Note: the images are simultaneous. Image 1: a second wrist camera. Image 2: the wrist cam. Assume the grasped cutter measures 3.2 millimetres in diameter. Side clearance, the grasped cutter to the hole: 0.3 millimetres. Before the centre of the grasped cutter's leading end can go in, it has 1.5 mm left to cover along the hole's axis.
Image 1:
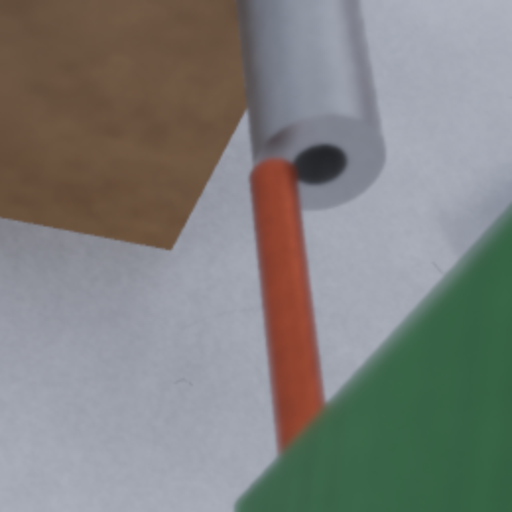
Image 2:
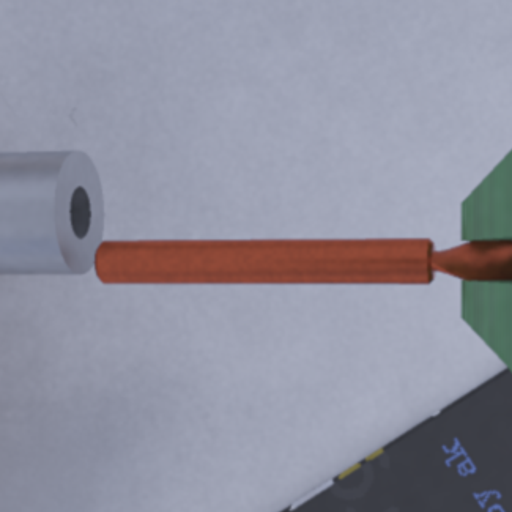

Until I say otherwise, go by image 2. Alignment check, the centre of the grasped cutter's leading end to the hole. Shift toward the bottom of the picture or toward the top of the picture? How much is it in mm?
up, 3.6 mm

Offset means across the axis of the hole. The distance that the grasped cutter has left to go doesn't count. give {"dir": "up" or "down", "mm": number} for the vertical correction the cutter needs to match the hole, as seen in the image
{"dir": "up", "mm": 3.6}
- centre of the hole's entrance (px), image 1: x=319, y=164
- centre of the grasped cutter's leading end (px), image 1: x=272, y=172
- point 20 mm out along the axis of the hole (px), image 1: x=351, y=404
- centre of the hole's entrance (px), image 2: x=80, y=212
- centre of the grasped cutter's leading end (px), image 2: x=101, y=262
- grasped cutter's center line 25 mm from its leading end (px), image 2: x=449, y=261
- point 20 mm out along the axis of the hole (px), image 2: x=354, y=209
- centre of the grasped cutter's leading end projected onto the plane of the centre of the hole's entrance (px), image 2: x=81, y=262
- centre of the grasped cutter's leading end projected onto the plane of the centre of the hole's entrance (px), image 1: x=270, y=156

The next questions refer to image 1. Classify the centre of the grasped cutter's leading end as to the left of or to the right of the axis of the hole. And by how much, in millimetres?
left, 3.2 mm

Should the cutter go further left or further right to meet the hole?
right
